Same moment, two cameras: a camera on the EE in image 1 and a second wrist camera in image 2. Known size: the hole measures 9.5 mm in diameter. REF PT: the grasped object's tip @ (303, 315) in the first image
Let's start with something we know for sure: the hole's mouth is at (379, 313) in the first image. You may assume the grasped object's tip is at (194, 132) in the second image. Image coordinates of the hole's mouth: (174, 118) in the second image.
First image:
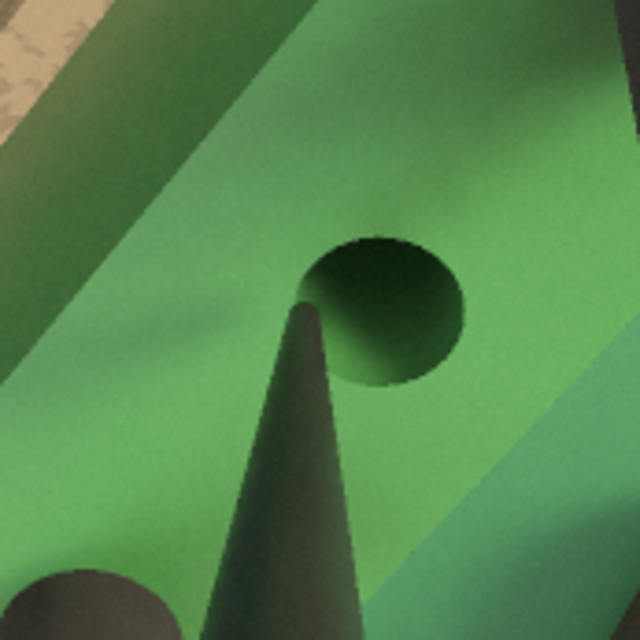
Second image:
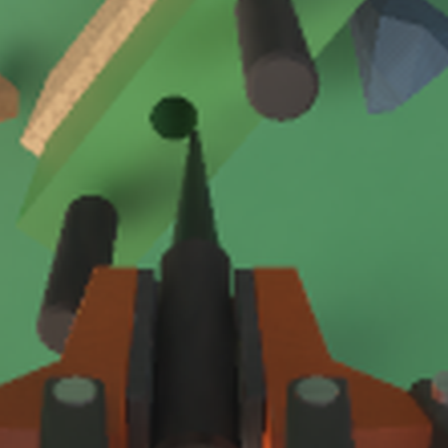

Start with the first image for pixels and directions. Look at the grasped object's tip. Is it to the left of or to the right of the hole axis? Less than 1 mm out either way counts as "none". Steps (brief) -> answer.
Tip at (303, 315), hole at (379, 313)
Gap along the axis ≈ 3.2 mm
Pushed straight in, it lands at (305, 286)
Its miss has a component of 74.5 px to the left
Scale that way ≈ 18.17 px/mm
Offset = 74.5 / 18.17 = 4.1 mm
=> left

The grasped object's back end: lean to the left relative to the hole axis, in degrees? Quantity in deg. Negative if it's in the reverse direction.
0

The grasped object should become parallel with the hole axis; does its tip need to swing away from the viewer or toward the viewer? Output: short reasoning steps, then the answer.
If it were straight, the grasped object would be seen about 30° from end-on
It's seen about 25° from end-on
Its back end leans 30 - 25 = 5° toward the viewer, so its tip points away from the viewer
=> toward

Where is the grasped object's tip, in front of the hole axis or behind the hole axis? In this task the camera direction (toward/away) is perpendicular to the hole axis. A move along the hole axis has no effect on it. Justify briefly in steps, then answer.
The first image: tip at (303, 315), hole at (379, 313)
The second image: tip at (194, 132), hole at (174, 118)
Let g be the gap along the axis, d the offset away from the first image's camera, and s the offset to the right in the first image
s ≈ -4.1 mm
In the first image it looks 0.1 mm out along the axis: 0.5 g + 0.86 d + 0.02 s = 0.1
In the second image it looks 2.5 mm out along the axis: 0.39 g - 0.92 d + 0.03 s = 2.5
Solving: g = 3.0 mm, d = -1.6 mm
=> in front
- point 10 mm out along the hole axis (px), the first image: (379, 410)
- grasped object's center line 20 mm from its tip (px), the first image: (292, 495)
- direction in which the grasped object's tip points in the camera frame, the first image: [0.00, -0.43, 0.90]
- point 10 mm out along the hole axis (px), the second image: (172, 139)
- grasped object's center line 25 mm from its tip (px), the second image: (195, 204)
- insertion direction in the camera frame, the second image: [0.00, -0.29, 0.96]
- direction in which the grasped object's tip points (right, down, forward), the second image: [0.00, -0.37, 0.93]
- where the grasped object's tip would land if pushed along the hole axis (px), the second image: (194, 126)

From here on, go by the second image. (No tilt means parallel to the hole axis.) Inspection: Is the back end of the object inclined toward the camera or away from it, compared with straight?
The back end is inclined 5° away from the camera.

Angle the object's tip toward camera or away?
away

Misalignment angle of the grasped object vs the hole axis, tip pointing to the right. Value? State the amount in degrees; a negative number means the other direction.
0
